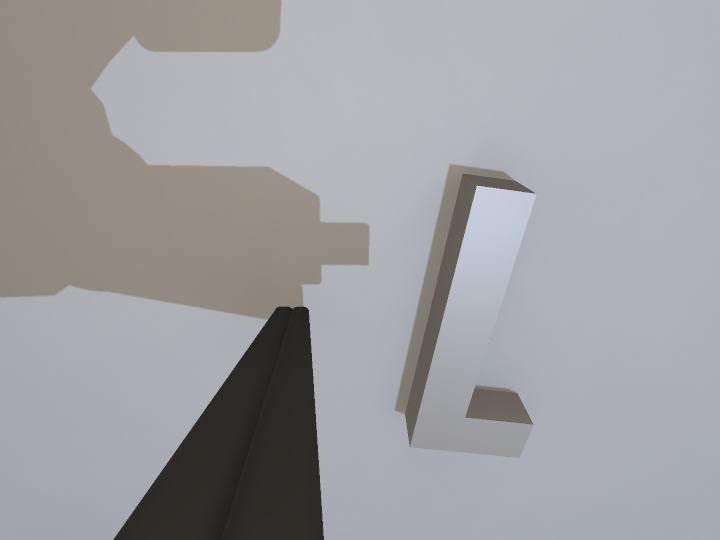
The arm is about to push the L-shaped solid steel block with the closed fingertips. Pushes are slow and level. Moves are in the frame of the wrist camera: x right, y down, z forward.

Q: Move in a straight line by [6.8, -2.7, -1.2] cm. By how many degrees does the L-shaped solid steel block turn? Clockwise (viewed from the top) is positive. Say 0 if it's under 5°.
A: 28

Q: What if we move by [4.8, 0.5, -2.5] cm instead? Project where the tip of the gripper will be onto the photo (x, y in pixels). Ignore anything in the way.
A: [493, 360]
